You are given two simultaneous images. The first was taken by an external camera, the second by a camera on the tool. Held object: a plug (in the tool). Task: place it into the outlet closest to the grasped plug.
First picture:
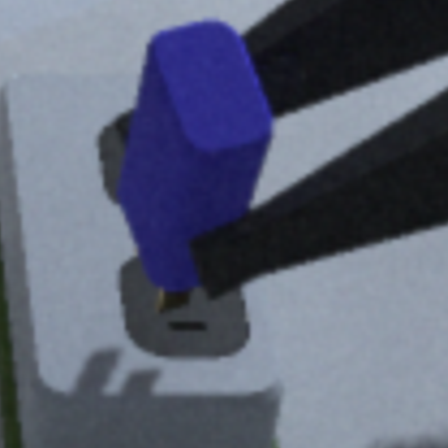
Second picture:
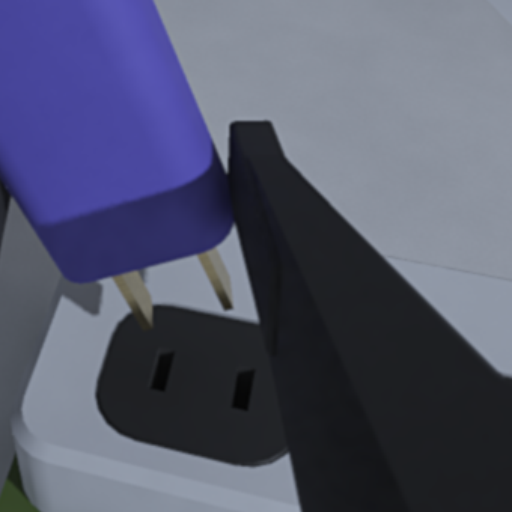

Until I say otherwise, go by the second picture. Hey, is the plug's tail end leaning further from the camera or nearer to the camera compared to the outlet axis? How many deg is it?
2 degrees further

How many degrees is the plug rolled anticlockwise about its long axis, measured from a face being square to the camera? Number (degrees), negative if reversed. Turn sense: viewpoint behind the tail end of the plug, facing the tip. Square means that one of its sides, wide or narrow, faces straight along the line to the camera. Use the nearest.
-18

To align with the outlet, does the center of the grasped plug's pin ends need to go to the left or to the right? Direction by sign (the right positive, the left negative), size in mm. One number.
+3

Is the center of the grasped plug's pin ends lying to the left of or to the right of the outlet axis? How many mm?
3 mm left

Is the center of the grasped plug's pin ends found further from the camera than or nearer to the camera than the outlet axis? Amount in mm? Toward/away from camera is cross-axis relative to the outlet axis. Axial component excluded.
6 mm further

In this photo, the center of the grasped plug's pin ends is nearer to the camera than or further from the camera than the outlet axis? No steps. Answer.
further

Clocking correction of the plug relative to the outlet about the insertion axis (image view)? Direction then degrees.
CW 16 deg

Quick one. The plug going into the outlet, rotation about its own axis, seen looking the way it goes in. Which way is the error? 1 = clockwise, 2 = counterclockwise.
2
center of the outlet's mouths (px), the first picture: (183,304)
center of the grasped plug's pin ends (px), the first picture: (160,278)
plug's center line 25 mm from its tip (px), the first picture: (179,209)
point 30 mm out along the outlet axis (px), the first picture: (199,178)
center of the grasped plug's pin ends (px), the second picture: (187,305)
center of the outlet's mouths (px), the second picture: (202,378)
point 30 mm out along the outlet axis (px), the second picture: (213,258)
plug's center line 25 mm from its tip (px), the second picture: (128,192)
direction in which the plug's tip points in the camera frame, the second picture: [0.37, 0.71, 0.60]
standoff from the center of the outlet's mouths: 10 mm
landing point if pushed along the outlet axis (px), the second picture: (185,340)
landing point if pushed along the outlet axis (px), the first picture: (156,317)
